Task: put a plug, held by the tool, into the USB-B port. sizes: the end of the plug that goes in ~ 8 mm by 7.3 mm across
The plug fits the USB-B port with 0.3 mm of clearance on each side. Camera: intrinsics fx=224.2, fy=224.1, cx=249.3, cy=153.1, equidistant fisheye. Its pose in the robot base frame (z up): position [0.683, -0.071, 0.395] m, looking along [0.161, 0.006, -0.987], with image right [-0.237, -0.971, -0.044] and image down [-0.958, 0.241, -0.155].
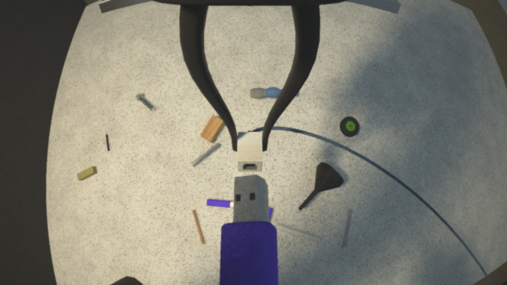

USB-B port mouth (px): [249, 166]
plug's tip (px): [249, 180]
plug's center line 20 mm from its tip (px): [249, 259]
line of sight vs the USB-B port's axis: 62°
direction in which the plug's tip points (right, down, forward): [0.00, -0.86, 0.51]
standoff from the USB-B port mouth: 50.0 mm
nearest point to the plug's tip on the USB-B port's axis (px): [249, 237]
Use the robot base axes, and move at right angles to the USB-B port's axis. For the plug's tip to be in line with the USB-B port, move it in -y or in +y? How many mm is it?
+y, 11.3 mm
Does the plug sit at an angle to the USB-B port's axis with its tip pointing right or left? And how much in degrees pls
0°
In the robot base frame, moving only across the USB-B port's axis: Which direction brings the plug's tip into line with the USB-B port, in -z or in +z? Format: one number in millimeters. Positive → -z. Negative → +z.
81.4
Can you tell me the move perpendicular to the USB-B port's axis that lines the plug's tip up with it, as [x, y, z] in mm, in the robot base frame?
[-31.1, 11.3, -81.4]
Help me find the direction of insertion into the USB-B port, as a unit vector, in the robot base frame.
[0.90, -0.20, -0.37]
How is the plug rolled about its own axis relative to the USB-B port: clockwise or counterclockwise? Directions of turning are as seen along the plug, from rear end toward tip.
counterclockwise
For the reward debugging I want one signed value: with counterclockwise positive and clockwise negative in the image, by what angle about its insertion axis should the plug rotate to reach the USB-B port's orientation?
-16°
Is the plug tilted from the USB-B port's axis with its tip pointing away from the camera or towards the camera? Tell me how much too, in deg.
0°
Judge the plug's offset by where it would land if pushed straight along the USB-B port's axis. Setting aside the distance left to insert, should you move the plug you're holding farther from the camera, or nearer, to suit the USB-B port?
Farther
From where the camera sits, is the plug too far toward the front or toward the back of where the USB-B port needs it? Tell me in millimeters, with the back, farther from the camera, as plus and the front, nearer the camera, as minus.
-87.9 mm
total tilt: 0°
